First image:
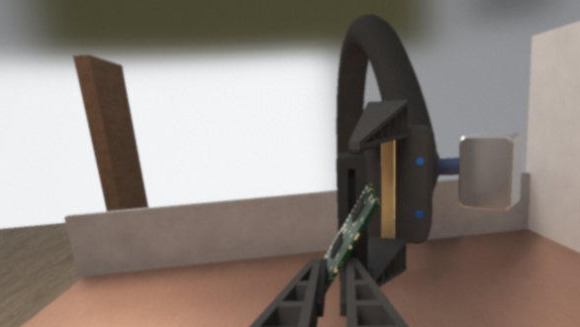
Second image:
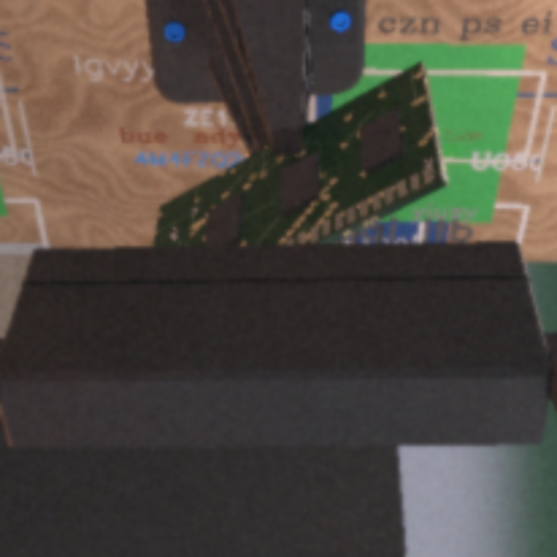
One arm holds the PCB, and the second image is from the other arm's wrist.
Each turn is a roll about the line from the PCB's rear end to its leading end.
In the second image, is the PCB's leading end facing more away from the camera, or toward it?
Toward
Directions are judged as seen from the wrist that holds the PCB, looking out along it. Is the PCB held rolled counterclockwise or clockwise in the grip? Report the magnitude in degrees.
Clockwise, 31°
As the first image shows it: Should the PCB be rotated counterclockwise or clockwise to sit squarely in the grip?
Counterclockwise
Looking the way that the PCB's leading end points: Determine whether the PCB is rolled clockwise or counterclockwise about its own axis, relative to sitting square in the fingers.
Clockwise
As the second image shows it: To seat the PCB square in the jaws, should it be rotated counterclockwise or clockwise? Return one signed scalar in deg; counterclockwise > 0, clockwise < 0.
-31
